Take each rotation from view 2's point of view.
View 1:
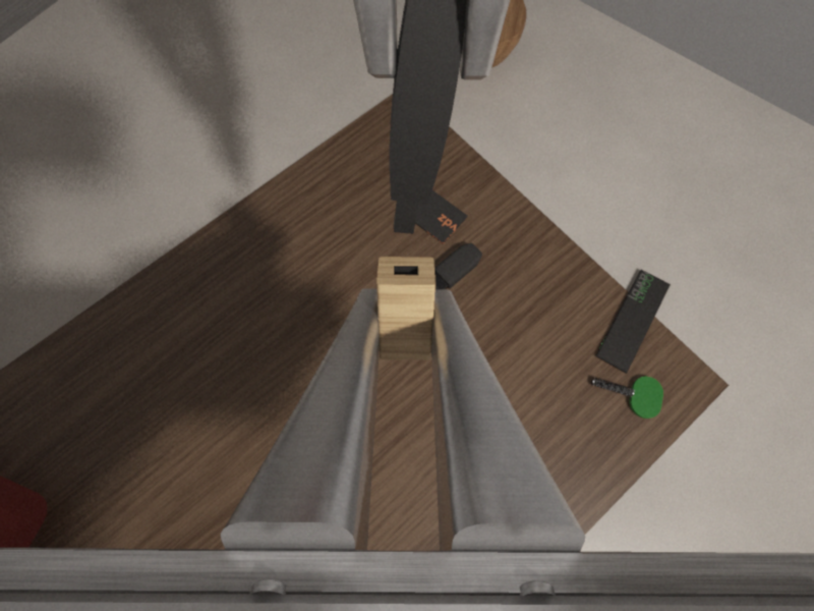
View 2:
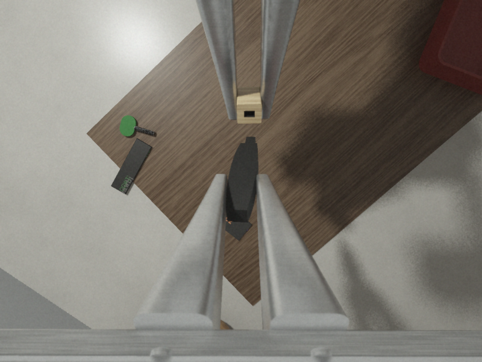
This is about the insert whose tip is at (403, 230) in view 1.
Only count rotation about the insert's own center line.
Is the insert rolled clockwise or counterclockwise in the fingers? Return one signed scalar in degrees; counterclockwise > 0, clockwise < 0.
4
